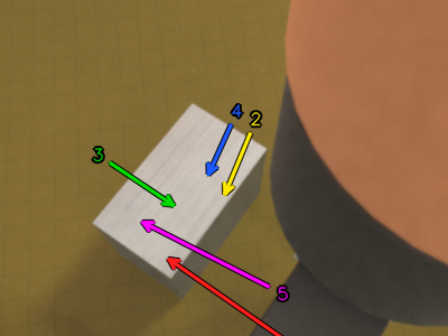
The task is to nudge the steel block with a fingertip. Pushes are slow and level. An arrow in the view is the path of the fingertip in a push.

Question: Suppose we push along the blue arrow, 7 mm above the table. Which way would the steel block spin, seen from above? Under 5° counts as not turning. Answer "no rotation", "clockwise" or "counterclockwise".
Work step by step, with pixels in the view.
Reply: The push goes from (230, 125) to (208, 173).
In the view, it goes mostly down.
The center of mass is at (187, 205). Projected to the push's height, it's at (190, 217).
The push's line passes through the center of mass.
Pushing down, through the center of mass, slides it with almost no turn.
Answer: no rotation
